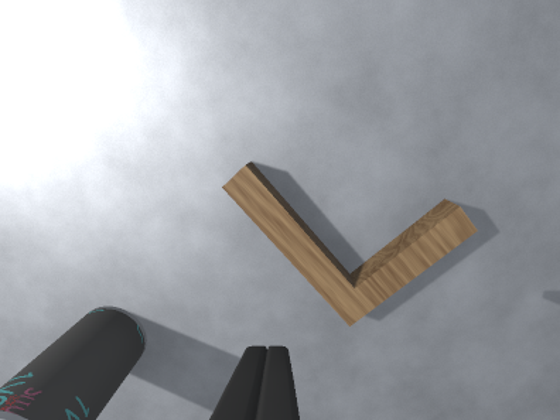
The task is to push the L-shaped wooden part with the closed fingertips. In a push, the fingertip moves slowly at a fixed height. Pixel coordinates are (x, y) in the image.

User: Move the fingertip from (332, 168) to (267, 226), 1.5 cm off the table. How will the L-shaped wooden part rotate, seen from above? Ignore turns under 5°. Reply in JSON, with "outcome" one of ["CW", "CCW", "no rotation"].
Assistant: {"outcome": "CCW"}
